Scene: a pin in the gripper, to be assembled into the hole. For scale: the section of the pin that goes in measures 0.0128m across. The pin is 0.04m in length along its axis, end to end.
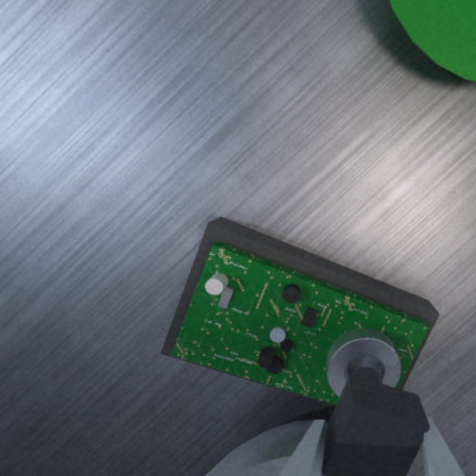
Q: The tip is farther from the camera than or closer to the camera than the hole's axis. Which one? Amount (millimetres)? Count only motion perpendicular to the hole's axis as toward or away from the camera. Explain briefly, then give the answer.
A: Tip at [365, 381], hole at [364, 372]
Gap along the axis ≈ 5.6 mm
Pushed straight in, it lands at [363, 374]
Its miss has a component of 1.9 px farther from the camera
Scale that way ≈ 2.23 px/mm
Offset = 1.9 / 2.23 = 0.9 mm
So: farther, 0.9 mm
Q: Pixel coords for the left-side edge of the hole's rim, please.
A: [347, 376]
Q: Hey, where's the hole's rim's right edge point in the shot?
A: [381, 368]
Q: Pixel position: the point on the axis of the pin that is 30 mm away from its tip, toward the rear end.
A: [372, 430]
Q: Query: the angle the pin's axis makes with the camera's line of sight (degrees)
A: 30 degrees
